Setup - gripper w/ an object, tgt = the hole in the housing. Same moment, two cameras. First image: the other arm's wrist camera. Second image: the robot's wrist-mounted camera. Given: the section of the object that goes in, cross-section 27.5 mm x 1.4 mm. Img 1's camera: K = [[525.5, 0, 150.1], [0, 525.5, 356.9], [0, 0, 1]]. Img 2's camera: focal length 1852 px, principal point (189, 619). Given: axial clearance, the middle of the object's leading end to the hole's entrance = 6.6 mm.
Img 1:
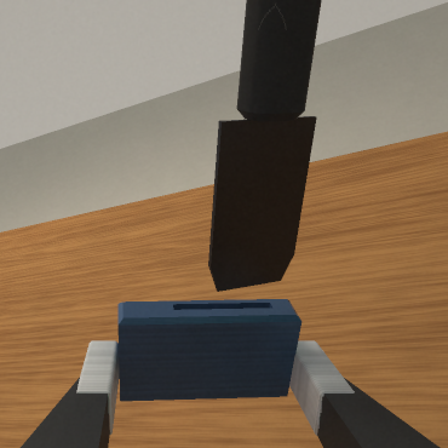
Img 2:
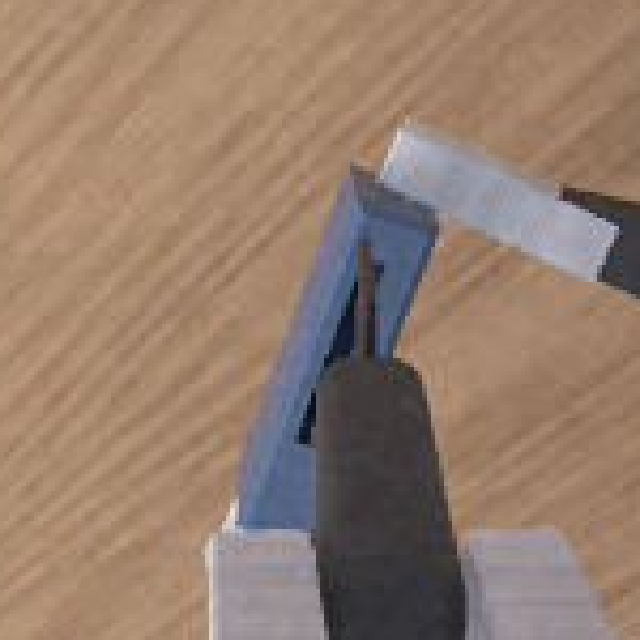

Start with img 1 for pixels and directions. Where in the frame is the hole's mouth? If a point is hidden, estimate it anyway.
(222, 306)
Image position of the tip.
(249, 285)
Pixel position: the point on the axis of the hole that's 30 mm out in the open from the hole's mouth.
(232, 206)
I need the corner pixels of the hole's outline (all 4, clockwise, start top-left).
(172, 304), (270, 302), (272, 307), (173, 309)
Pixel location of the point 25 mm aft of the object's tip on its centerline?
(259, 199)
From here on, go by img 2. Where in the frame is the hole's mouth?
(339, 354)
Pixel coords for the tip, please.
(360, 321)
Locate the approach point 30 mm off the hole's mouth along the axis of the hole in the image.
(348, 417)
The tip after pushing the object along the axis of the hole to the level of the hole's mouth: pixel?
(357, 309)
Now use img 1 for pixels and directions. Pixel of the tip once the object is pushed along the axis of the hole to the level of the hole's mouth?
(246, 305)
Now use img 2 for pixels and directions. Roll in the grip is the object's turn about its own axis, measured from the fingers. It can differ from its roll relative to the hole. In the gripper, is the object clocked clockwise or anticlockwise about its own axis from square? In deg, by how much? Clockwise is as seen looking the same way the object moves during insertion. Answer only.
0 deg
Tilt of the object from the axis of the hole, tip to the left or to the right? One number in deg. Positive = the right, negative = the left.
1
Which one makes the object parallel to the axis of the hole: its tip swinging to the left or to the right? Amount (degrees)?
Left, 1 deg
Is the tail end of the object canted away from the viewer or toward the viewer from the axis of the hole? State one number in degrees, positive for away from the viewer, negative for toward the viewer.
-1
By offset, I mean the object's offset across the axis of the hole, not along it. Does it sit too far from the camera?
No.
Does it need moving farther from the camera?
Yes.
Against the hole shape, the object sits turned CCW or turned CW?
CCW
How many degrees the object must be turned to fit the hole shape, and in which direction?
19° clockwise
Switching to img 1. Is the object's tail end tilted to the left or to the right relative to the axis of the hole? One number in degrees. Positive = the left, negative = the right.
0
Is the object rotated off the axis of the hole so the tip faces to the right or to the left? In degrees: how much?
0 deg
